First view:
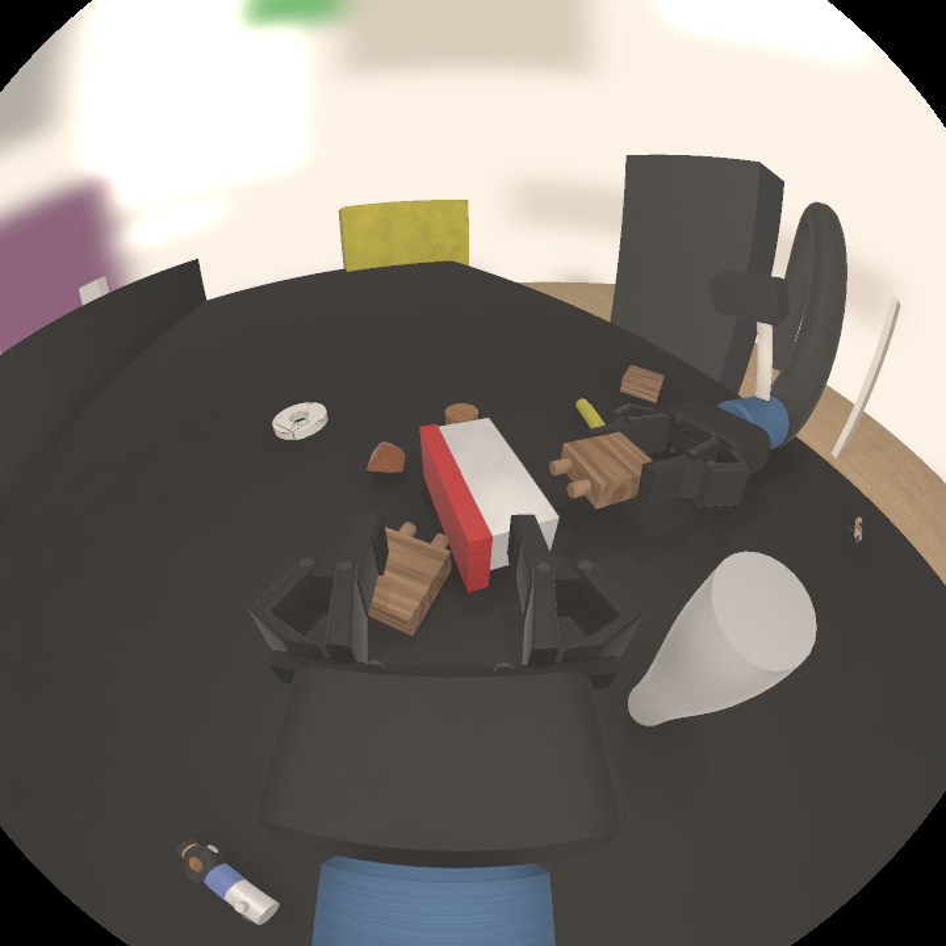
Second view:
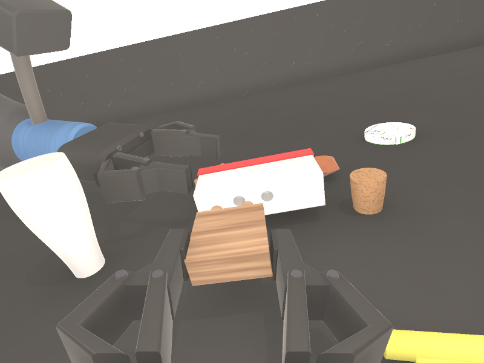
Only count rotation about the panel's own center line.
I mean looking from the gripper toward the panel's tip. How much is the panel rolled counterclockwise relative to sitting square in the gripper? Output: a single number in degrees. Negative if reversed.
9.4
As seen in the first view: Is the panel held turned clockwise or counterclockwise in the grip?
Clockwise
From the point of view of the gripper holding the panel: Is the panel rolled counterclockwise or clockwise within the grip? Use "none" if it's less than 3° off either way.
Counterclockwise
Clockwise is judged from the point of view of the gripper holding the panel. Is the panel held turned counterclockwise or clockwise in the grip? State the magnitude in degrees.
Counterclockwise, 9.4°
